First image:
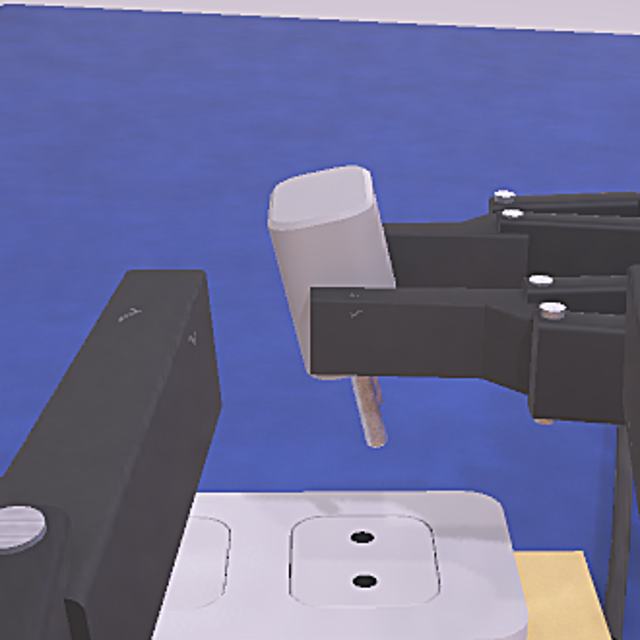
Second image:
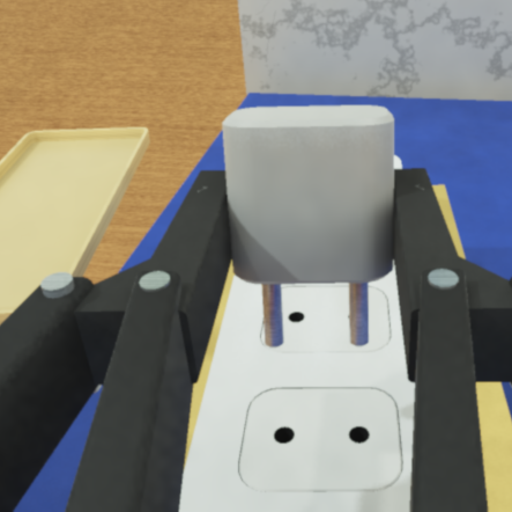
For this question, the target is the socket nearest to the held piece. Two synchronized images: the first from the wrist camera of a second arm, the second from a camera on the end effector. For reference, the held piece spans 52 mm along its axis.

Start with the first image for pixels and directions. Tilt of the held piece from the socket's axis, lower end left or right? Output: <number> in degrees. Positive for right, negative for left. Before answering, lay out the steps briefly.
Lower end at (376, 423)
50 mm back along its center line: (321, 201)
If it were straight, that would be at (381, 195)
The difference has a component of 59.5 px left
At about 5.06 px/mm, that's 59.5 / 5.06 = 11.8 mm
Its rear end leans asin(11.8 / 50) = 14° that way, so its lower end points right
Answer: 14

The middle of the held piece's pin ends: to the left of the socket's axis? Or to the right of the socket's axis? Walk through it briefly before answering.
Lower end at (376, 423), socket at (363, 558)
Gap along the axis ≈ 32.5 mm
Pushed straight in, it lands at (373, 558)
Its miss has a component of 9.9 px right
Scale that way ≈ 4.58 px/mm
Offset = 9.9 / 4.58 = 2.2 mm
Answer: Right

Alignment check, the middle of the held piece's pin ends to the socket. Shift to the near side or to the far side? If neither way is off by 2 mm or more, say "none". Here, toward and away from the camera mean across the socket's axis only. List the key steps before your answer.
The first image: lower end at (376, 423), socket at (363, 558)
The second image: lower end at (316, 343), socket at (321, 434)
Let g be the gap along the axis, d the offset away from the first image's camera, and s the offset to the right in the first image
s ≈ 2.2 mm
In the first image it looks 28.2 mm out along the axis: 0.87 g + 0.5 d = 28.2
In the second image it looks -0.2 mm across the axis (right is positive): 0.99 d - 0.11 s = -0.2
Solving: g = 32.4 mm, d = 0.0 mm
Answer: none

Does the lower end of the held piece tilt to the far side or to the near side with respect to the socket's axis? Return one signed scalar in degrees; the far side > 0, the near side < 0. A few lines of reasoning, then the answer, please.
If it were straight, the held piece would be seen about 65° from end-on
It's seen about 65° from end-on
Its rear end leans 65 - 65 = 0°
Answer: 0

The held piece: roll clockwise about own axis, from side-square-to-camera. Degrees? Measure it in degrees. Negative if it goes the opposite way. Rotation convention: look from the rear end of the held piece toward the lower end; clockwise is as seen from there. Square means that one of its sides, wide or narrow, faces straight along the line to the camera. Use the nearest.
4
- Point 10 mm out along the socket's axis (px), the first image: (364, 518)
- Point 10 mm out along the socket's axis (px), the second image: (320, 406)
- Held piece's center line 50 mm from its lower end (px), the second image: (309, 121)
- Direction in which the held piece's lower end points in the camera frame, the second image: [0.02, 0.96, 0.28]
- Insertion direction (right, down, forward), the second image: [0.01, 0.87, 0.50]
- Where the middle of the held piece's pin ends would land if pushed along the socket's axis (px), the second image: (321, 442)

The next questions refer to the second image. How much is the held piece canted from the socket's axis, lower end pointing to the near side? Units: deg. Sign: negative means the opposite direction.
14
